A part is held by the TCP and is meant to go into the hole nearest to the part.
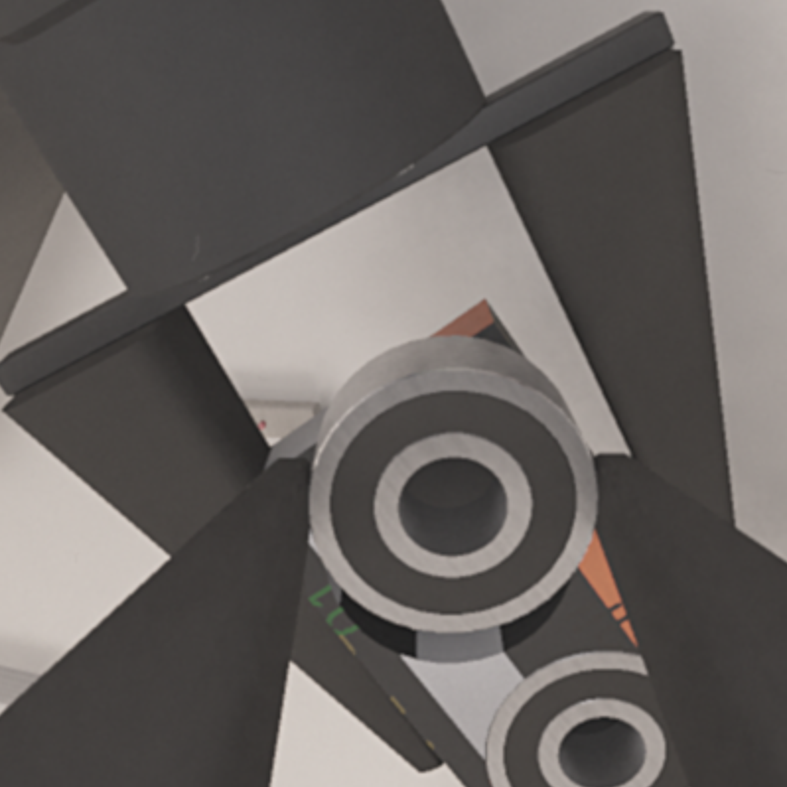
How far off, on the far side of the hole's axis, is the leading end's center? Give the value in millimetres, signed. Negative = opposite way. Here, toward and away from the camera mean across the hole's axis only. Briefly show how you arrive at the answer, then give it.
Leading end at (447, 462), hole at (449, 554)
Gap along the axis ≈ 3.6 mm
Pushed straight in, it lands at (446, 455)
Its miss has a component of 99.0 px to the near side
Scale that way ≈ 5.09 px/mm
Offset = 99.0 / 5.09 = 19.4 mm
=> -19.4
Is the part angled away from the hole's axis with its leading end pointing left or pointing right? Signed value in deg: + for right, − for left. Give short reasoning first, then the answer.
Leading end at (447, 462)
10 mm back along its center line: (450, 485)
If it were straight, that would be at (449, 484)
The difference has a component of 0.8 px right
At about 6.06 px/mm, that's 0.8 / 6.06 = 0.1 mm
Its tail end leans asin(0.1 / 10) = 1° that way, so its leading end points left
=> -1
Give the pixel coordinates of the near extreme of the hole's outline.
(439, 436)
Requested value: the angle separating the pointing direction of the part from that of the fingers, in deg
0
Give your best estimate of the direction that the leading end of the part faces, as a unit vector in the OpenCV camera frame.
[0.01, -0.36, 0.93]
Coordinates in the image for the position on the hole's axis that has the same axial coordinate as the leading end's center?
(449, 563)
